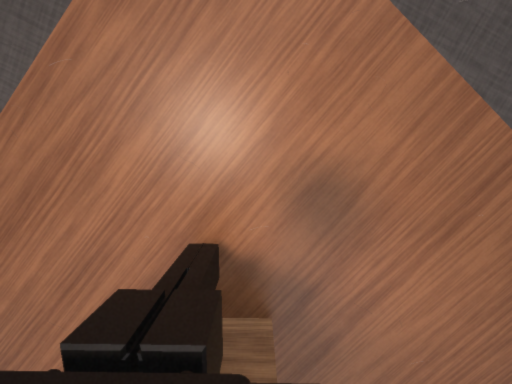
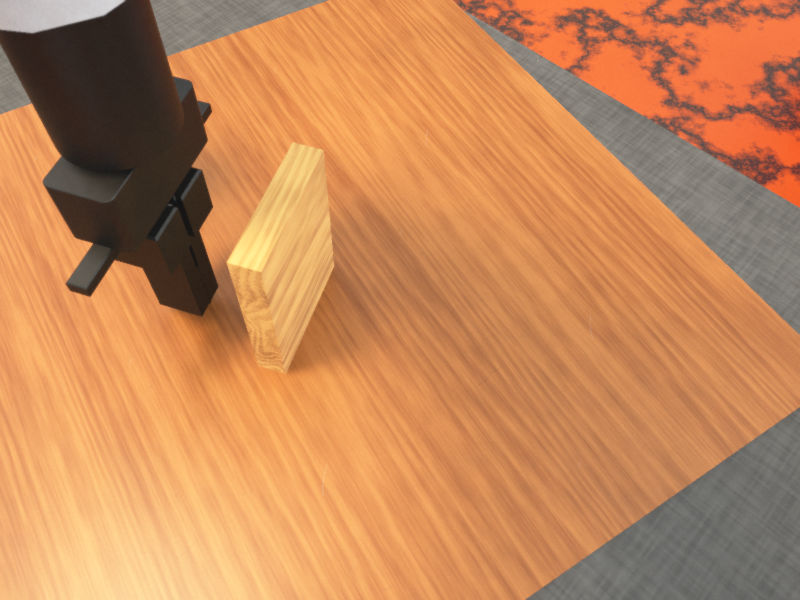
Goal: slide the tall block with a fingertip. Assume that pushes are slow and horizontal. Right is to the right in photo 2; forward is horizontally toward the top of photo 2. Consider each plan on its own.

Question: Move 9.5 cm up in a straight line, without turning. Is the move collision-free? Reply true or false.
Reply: true

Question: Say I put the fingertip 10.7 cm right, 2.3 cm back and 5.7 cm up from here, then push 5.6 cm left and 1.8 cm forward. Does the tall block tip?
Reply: Yes.

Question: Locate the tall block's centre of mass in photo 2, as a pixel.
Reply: [289, 264]
